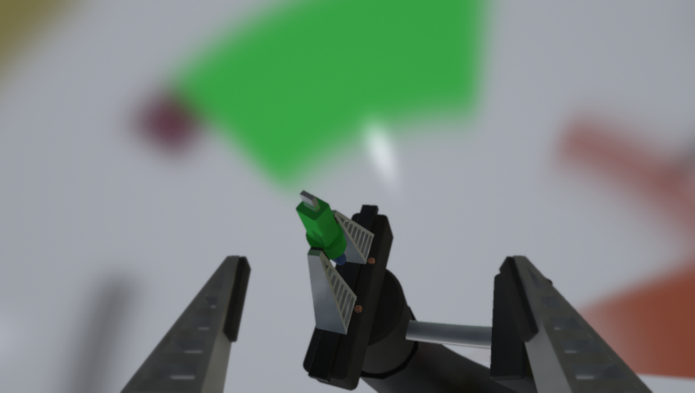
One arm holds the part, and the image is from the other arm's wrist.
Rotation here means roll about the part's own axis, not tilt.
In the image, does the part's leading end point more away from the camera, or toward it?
toward

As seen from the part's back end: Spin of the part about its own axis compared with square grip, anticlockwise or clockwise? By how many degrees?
23 degrees anticlockwise

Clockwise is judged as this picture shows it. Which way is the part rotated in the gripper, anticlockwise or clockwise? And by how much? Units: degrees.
23 degrees clockwise

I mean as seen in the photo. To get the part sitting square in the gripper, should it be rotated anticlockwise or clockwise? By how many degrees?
23 degrees anticlockwise
